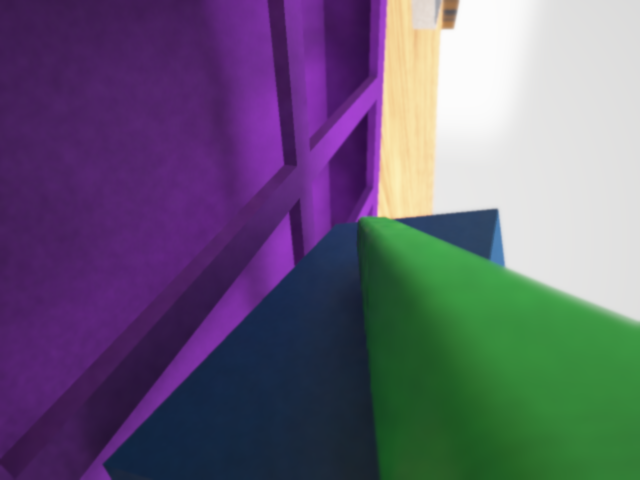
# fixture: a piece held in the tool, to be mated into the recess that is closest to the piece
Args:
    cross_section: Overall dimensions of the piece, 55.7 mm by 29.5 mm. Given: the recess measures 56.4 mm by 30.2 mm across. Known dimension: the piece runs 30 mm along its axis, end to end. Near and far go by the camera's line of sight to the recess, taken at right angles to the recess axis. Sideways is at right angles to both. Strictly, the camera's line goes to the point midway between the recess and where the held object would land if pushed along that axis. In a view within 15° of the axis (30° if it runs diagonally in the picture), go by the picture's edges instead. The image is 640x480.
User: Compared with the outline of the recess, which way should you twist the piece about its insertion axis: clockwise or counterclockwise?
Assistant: Twist it counterclockwise.
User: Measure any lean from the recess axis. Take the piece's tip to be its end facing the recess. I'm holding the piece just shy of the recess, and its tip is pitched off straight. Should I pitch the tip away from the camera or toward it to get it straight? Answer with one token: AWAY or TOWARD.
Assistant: TOWARD
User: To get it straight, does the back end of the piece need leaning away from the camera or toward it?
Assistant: Away from the camera
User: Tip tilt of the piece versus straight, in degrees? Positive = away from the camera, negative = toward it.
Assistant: +16°
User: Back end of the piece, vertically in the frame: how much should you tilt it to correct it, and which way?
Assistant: 8°, down
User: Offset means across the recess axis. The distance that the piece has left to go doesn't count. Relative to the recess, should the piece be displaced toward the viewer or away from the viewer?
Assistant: Toward the viewer
